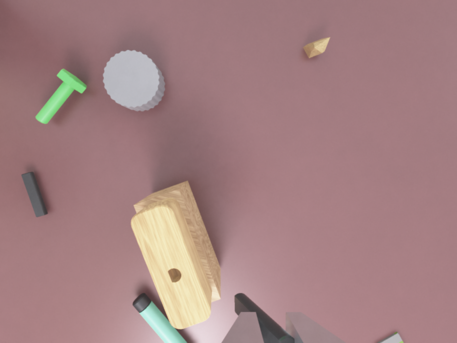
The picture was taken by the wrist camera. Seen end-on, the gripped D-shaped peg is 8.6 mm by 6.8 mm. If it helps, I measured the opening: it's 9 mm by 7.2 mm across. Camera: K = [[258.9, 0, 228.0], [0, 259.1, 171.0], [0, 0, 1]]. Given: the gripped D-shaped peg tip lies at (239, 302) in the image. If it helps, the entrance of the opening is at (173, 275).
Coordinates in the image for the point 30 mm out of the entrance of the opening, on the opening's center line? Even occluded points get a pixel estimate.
(163, 304)

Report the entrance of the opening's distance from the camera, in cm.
17.3 cm

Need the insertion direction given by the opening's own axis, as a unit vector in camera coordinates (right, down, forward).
[-0.03, -0.08, 1.00]

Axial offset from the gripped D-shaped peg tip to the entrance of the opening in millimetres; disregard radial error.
41 mm

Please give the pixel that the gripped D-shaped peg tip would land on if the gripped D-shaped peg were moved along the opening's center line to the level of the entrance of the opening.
(234, 263)

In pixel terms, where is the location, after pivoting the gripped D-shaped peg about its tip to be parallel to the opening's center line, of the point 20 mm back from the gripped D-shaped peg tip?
(242, 333)

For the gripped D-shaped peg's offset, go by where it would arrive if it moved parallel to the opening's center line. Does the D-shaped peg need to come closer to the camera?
No.

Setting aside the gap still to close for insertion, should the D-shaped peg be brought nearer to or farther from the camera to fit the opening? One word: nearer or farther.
farther

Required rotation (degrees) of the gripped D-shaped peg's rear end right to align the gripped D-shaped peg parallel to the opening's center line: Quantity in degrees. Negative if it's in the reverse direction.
-18

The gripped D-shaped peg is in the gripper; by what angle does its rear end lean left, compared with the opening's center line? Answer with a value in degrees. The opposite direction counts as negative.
-18

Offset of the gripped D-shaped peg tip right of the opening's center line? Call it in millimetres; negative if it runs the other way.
36

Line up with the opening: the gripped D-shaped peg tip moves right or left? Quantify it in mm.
36 mm left

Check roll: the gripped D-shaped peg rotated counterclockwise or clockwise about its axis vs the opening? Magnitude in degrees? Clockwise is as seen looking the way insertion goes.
20° clockwise

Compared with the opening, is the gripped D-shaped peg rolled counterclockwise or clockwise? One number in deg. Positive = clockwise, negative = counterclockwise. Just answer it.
20

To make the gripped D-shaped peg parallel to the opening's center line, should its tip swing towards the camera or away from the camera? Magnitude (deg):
11° towards

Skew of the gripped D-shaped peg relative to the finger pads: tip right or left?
left
